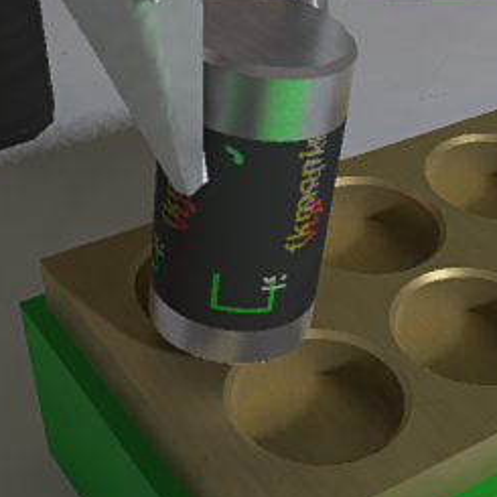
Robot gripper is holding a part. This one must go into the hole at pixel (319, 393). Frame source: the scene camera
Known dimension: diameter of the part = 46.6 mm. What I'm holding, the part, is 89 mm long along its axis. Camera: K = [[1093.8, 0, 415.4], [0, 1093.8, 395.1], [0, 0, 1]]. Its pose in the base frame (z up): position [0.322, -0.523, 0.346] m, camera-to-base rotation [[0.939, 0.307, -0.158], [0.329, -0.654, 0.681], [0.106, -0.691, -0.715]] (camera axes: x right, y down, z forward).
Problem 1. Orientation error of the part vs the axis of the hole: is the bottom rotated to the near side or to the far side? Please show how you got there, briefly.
Bottom at (230, 316)
50 mm back along its center line: (247, 167)
If it were straight, that would be at (227, 173)
The difference has a component of 9.0 px to the far side
At about 2.23 px/mm, that's 9.0 / 2.23 = 4.0 mm
Its top leans asin(4.0 / 50) = 5° that way, so its bottom points to the near side
Answer: near side
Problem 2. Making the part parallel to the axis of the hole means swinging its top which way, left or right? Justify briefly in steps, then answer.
Bottom at (230, 316)
50 mm back along its center line: (247, 167)
If it were straight, that would be at (227, 173)
The difference has a component of 19.6 px right
At about 3.88 px/mm, that's 19.6 / 3.88 = 5.1 mm
Its top leans asin(5.1 / 50) = 6° that way, so its bottom points left
Answer: left
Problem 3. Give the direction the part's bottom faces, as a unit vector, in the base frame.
[-0.06, -0.11, -0.99]
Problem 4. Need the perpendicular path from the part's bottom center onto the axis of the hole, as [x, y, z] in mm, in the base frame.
[34.1, -13.9, 0.0]
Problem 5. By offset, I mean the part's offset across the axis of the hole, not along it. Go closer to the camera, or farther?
Closer.
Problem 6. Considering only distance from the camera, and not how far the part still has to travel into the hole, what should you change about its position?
Move it closer to the camera
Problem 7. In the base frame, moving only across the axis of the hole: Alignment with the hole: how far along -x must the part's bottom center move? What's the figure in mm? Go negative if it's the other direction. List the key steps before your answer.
Move right ≈ 25.6 mm, along [0.92, 0.40, 0.00]
Move to the far side ≈ -26.4 mm, along [-0.40, 0.92, 0.00]
x: 25.6 × 0.92 + -26.4 × -0.4 = 34.1 mm
Answer: -34.1
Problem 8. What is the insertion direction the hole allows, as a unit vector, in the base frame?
[0.00, 0.00, -1.00]
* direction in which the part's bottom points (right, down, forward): [-0.20, 0.74, 0.64]
